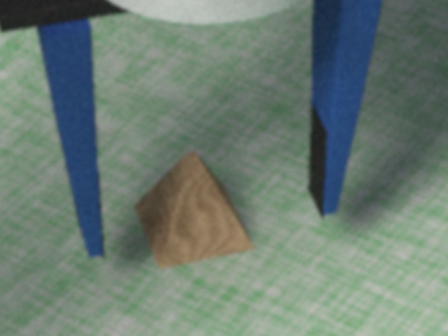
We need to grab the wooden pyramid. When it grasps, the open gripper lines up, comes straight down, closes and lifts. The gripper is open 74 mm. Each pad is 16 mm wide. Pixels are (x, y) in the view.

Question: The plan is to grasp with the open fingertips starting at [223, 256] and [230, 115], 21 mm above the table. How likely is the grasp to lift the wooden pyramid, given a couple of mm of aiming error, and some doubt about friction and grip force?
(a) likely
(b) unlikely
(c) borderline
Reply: c
